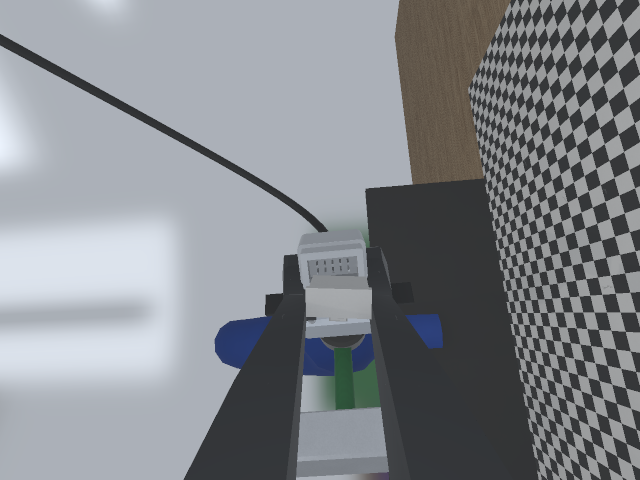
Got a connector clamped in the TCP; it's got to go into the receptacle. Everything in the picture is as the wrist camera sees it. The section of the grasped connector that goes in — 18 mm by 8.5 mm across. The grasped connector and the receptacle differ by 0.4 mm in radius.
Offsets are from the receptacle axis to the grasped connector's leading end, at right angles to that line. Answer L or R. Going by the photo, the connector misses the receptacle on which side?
R
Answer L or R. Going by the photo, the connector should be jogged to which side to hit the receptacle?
L
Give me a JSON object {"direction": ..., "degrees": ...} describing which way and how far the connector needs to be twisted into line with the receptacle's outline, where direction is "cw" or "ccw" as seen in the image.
{"direction": "ccw", "degrees": 6}
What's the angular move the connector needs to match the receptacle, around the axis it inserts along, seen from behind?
6 degrees counterclockwise
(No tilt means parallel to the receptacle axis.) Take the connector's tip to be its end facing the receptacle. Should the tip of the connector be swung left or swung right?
It should be swung left.
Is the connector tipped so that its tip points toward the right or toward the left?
Its tip points toward the right.
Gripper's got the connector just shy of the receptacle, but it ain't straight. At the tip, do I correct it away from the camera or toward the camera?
Toward
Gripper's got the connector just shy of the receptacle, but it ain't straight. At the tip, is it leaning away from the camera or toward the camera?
Away
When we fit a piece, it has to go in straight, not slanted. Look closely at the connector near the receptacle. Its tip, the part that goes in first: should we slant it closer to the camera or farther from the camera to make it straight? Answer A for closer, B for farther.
A
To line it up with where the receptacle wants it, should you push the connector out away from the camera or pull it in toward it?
Pull in
